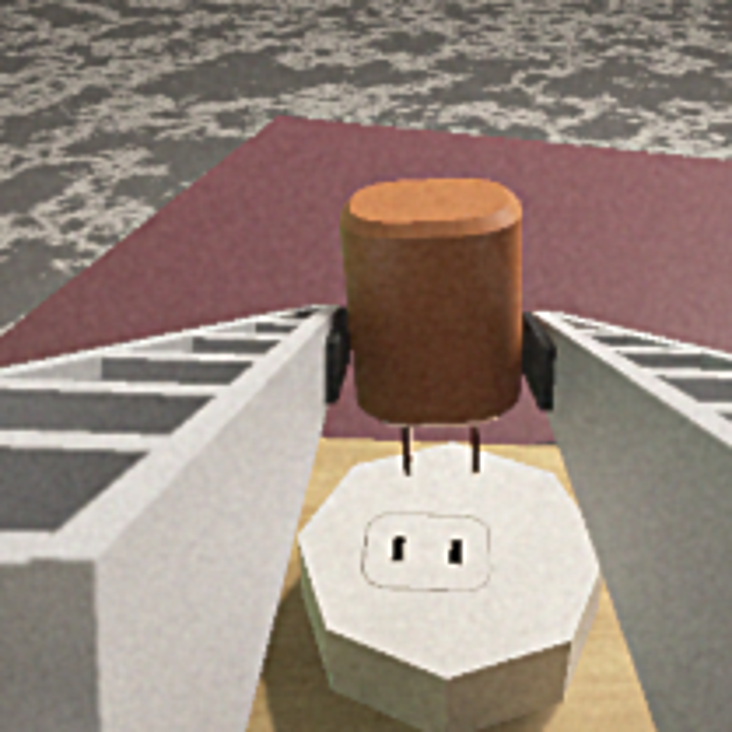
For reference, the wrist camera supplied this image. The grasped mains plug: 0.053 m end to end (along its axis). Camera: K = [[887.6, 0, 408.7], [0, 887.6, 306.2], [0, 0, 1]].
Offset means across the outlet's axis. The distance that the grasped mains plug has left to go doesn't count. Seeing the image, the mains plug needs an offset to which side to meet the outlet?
The left
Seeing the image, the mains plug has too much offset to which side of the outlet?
The right
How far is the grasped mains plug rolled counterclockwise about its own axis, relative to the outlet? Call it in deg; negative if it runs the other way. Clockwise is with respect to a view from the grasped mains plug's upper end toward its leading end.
2
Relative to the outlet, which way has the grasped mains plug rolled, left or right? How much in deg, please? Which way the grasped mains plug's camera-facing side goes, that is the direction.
right, 2°
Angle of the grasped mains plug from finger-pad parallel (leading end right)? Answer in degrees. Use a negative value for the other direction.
5
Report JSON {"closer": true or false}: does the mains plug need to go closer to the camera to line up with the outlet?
{"closer": false}
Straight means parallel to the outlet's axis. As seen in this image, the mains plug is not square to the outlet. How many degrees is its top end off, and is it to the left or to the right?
3 degrees, to the left
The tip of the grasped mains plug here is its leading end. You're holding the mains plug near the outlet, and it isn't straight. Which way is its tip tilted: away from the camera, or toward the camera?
toward
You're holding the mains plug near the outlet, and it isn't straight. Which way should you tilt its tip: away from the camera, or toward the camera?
away
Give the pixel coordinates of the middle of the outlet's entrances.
x=426, y=550
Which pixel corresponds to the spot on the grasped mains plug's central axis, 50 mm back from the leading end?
x=430, y=218
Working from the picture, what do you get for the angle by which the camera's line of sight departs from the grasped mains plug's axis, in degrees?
54°
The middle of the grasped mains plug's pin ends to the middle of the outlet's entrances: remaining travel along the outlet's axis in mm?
35.2 mm
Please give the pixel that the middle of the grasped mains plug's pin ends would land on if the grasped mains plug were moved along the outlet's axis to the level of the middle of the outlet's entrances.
x=439, y=593
